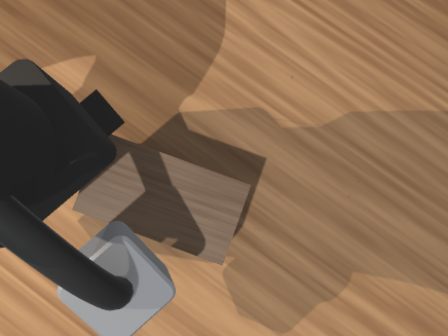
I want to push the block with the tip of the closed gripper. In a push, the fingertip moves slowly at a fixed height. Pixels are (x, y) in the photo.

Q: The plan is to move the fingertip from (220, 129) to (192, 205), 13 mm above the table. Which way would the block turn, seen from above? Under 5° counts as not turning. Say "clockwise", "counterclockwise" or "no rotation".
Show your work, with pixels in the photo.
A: In the photo, it goes mostly down.
The center of mass is at (165, 198).
The push's line passes right of the center of mass.
Pushing down, right of the center of mass, turns it clockwise.
Answer: clockwise
